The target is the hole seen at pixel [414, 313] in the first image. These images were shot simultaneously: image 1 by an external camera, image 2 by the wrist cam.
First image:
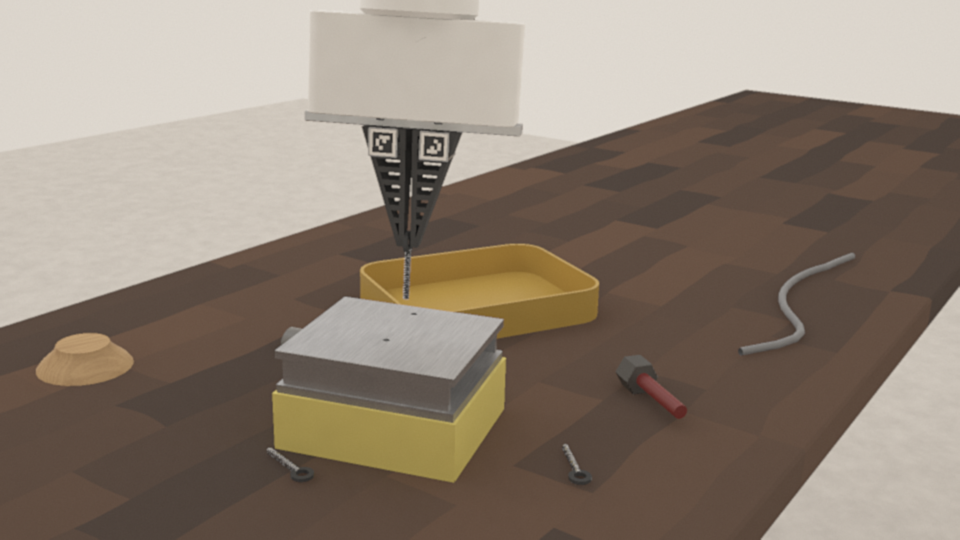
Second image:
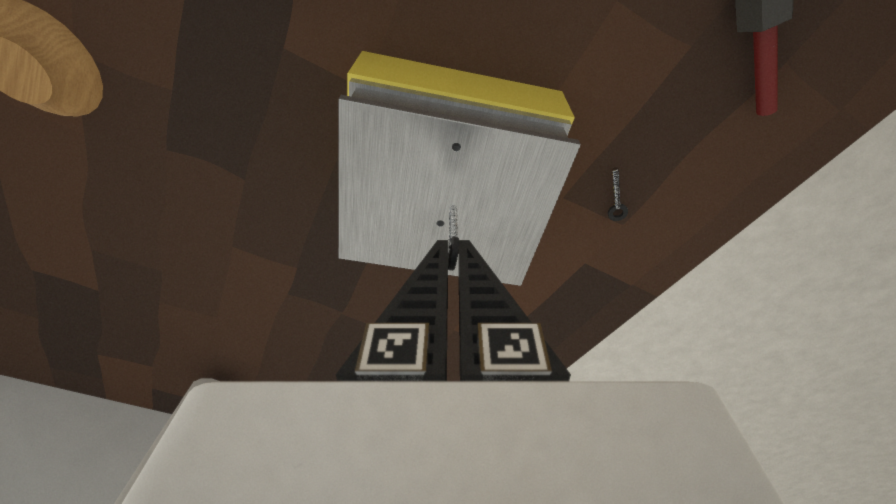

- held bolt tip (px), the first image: [405, 298]
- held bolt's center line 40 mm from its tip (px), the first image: [408, 235]
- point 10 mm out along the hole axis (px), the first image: [414, 299]
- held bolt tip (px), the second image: [453, 208]
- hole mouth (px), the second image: [456, 147]
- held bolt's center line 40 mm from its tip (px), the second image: [453, 259]
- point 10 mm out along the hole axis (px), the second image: [455, 157]
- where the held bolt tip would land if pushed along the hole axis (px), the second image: [454, 187]
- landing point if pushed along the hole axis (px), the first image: [405, 326]
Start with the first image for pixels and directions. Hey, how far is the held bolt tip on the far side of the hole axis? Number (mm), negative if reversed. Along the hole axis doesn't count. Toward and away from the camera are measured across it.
-21
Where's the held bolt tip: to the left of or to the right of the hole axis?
left
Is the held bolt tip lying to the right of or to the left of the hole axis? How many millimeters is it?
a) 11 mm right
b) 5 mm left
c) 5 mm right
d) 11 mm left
b
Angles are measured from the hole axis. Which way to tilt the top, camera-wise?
Toward the camera.
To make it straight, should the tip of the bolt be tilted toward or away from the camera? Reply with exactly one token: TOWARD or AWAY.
AWAY
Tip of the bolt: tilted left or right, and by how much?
Left by 2.4°
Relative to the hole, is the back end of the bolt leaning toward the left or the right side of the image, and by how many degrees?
Toward the right side, 2.4 degrees
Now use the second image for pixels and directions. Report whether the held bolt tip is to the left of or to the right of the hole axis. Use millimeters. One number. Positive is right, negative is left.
0
